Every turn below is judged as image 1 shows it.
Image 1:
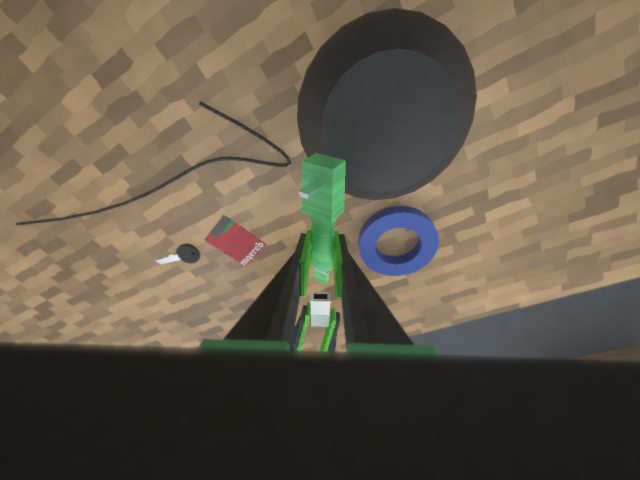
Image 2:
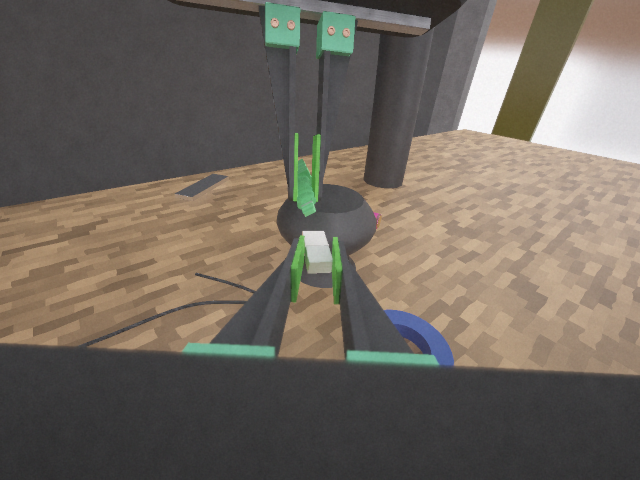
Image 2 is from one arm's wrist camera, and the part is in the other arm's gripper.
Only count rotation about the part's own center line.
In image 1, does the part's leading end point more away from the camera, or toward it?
away

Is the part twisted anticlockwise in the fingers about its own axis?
no
